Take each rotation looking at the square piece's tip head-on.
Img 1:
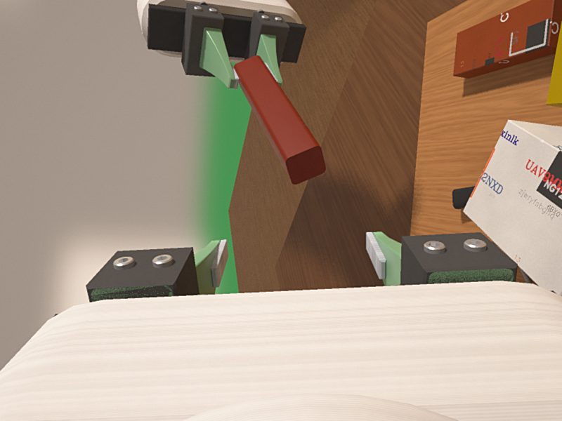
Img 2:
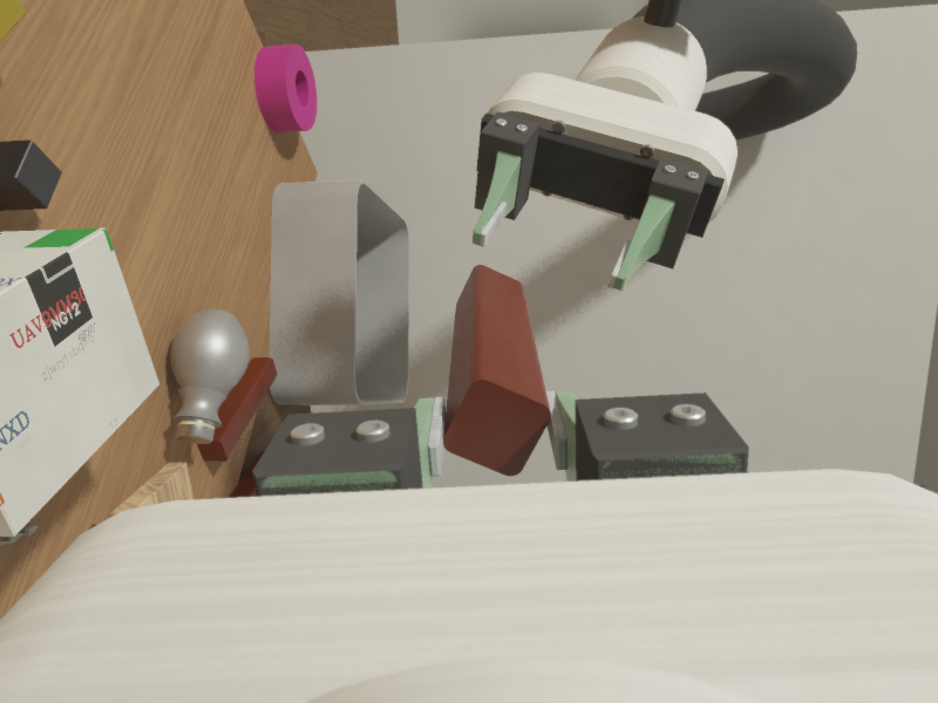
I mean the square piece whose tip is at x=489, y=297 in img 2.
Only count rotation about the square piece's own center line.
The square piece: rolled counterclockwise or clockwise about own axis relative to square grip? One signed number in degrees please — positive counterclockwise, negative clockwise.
28
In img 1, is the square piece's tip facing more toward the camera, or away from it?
Toward
